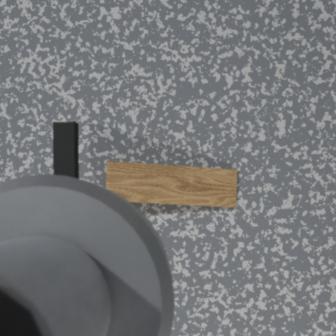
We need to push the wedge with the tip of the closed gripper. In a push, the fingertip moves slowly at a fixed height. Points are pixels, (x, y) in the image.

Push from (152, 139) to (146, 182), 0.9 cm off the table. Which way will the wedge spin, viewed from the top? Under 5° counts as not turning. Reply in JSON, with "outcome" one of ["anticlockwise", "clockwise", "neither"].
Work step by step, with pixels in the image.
In the image, it goes mostly down.
The center of mass is at (156, 184).
The push's line passes left of the center of mass.
Pushing down, left of the center of mass, turns it counterclockwise.
Answer: {"outcome": "anticlockwise"}
